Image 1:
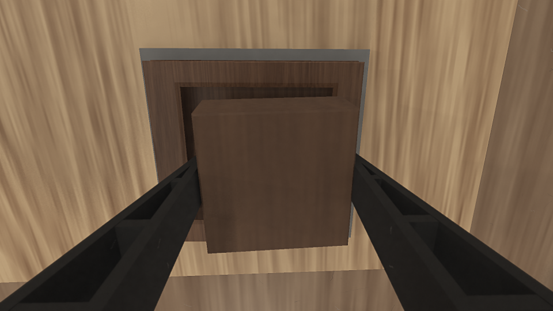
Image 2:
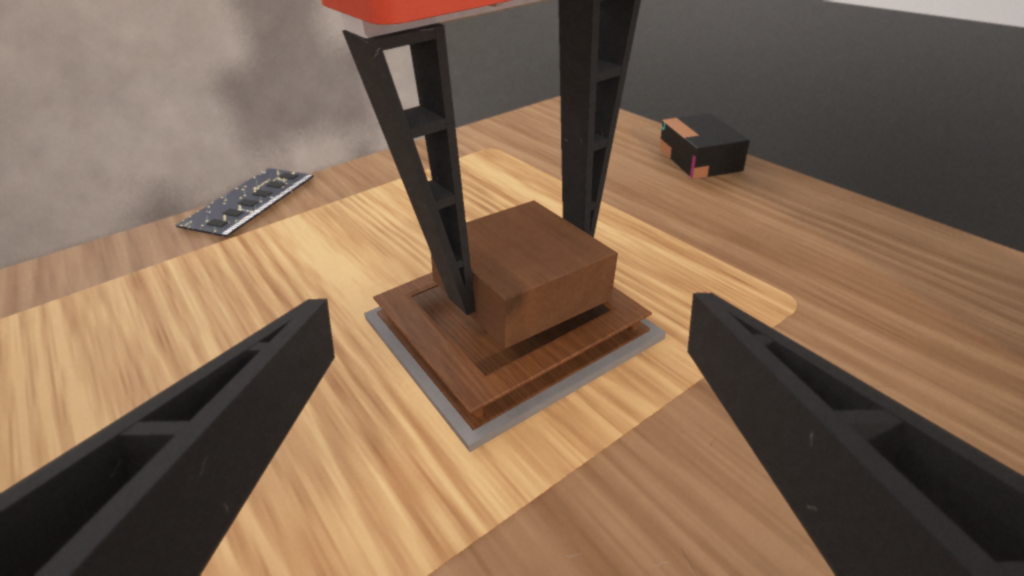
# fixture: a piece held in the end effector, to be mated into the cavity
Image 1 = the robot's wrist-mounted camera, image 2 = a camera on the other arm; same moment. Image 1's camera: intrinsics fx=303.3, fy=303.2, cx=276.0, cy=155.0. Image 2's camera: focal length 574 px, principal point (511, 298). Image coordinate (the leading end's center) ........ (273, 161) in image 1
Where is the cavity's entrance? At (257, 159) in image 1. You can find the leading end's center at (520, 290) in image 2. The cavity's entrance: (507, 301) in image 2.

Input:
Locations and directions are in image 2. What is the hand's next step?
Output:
Tilt the piece's rear end 4° left, pivoting on its leading end. Move the piece 6.3 mm left and 4.0 mm toward the camera. Then push it straight in.
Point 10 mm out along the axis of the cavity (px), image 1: (256, 167)
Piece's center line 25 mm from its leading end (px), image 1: (277, 186)
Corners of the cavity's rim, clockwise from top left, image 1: (179, 87), (333, 87), (324, 220), (193, 220)
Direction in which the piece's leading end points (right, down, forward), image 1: [-0.07, -0.36, 0.93]
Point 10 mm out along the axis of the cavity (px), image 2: (506, 284)
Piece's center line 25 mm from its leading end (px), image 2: (521, 244)
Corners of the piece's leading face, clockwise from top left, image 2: (435, 281), (532, 245), (608, 300), (505, 348)
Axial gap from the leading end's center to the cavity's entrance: 2.9 mm
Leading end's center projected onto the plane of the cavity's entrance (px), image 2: (520, 295)
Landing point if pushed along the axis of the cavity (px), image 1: (273, 159)
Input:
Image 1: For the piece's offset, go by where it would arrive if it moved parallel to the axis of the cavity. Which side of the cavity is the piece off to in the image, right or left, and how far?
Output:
Right, 7.5 mm
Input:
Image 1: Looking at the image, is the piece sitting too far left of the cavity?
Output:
No
